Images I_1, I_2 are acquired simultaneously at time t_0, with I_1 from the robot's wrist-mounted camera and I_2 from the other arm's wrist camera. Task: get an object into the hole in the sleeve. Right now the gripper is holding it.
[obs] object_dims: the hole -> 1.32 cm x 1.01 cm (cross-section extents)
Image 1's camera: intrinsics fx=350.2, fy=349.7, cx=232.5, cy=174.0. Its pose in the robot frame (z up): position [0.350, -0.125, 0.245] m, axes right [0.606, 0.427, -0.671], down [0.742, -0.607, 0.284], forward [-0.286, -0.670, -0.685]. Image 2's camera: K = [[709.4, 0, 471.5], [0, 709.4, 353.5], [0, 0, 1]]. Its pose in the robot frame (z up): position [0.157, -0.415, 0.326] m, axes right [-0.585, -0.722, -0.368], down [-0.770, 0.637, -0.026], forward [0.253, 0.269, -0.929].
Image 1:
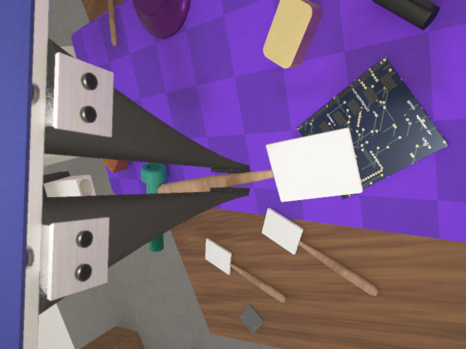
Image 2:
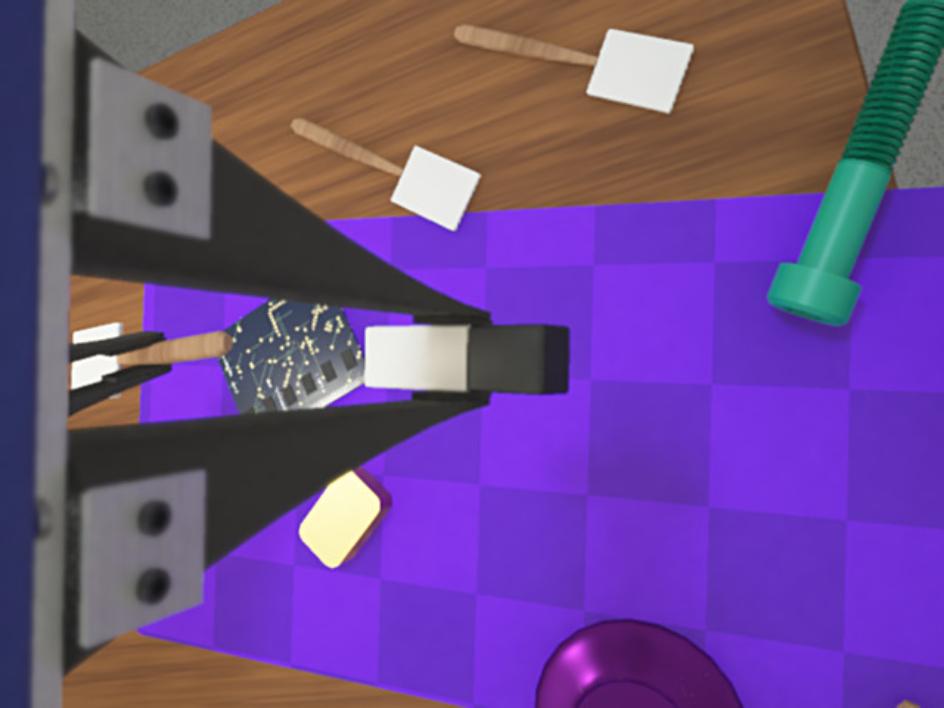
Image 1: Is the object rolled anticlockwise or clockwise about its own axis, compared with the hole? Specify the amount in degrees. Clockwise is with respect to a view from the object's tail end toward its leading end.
3 degrees anticlockwise
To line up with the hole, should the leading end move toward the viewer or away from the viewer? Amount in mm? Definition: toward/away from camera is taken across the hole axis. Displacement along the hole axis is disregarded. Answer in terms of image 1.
3.1 mm away
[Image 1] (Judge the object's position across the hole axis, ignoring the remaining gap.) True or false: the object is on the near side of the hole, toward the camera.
True
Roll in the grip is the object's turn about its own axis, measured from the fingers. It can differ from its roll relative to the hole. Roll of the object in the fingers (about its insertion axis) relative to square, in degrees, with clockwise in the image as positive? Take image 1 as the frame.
-20°
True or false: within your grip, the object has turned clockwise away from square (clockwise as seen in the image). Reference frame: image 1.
False
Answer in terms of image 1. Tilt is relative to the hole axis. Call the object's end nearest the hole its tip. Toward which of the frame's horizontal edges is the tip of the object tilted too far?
Toward the bottom edge
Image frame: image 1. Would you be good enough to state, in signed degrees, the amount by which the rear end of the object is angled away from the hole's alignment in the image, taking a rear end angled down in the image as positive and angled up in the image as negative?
-5°
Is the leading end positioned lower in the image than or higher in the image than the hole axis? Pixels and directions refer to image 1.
lower
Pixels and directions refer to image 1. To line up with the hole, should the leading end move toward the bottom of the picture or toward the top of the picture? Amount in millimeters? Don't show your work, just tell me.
5.1 mm up
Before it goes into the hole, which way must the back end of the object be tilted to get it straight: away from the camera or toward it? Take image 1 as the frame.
The back end must be tilted 2° away from the camera.
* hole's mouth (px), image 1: (86, 187)
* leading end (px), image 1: (159, 191)
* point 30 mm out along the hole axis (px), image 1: (116, 186)
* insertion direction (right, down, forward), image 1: [-0.88, 0.06, 0.48]
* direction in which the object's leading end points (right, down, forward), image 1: [-0.86, 0.15, 0.50]
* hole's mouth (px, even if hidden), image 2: (381, 357)
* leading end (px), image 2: (227, 342)
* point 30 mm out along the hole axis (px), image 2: (313, 356)
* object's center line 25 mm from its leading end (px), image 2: (187, 348)
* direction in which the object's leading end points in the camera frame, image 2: [0.79, -0.08, -0.61]
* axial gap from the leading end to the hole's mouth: 69.5 mm
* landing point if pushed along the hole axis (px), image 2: (371, 342)
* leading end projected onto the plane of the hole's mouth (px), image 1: (82, 195)
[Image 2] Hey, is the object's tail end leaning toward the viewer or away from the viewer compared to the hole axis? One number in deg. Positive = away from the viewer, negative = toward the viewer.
0
